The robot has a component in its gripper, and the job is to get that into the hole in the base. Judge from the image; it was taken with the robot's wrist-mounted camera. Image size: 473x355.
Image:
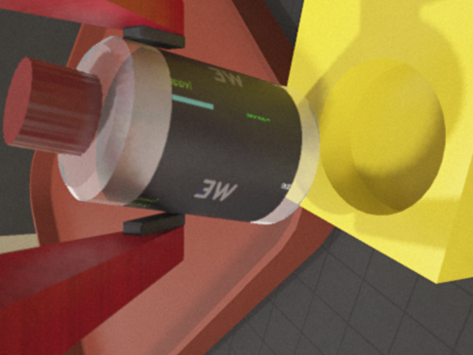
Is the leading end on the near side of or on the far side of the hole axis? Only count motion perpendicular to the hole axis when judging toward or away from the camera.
Far side
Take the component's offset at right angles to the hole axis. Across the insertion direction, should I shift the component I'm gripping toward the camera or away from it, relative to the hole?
I should shift it toward the camera.
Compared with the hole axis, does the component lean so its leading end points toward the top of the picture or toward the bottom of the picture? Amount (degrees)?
Down, 9°
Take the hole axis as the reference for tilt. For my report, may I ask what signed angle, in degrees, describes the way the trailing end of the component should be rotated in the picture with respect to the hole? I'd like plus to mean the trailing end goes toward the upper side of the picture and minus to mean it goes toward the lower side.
-9°
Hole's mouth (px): (374, 136)
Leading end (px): (276, 156)
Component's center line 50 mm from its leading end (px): (54, 108)
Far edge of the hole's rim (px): (318, 136)
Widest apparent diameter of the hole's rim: 158 px
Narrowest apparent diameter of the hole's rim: 126 px
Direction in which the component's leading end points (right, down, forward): [0.84, 0.18, 0.51]
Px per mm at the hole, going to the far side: 4.0
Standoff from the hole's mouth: 11.7 mm
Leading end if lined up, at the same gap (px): (332, 135)
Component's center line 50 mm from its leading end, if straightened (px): (49, 154)
